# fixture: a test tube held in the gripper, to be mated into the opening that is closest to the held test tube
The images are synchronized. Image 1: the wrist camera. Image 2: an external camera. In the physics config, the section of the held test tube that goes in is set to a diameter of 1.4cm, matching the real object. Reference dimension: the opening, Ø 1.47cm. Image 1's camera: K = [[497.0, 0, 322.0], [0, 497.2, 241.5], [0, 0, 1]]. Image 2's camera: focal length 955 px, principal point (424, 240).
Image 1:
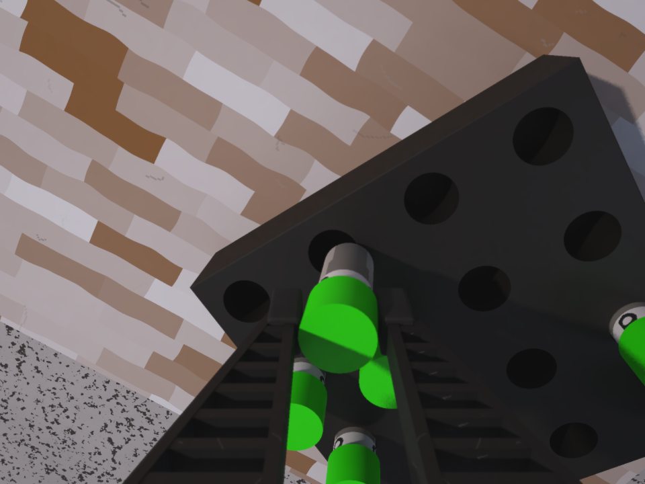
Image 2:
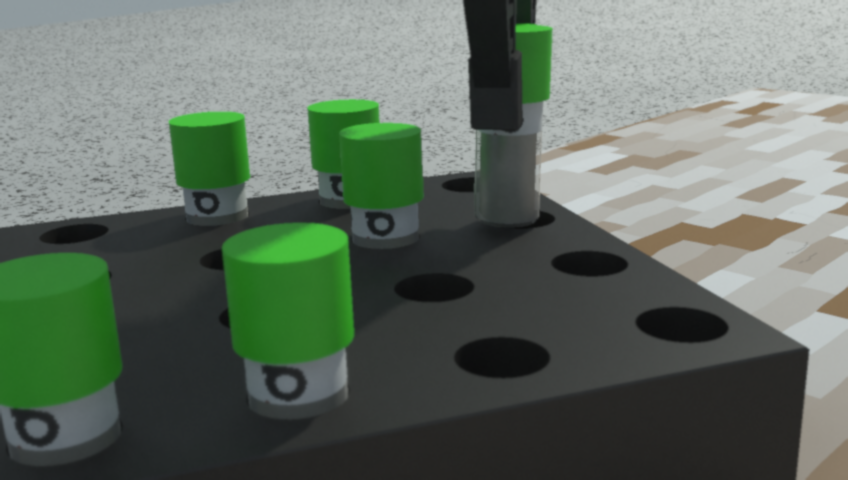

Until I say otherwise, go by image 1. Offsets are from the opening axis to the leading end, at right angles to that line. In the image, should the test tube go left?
Yes
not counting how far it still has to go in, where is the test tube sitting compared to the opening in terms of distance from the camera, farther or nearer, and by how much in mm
farther, 2.1 mm
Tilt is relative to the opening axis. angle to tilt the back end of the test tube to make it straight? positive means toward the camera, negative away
-2°
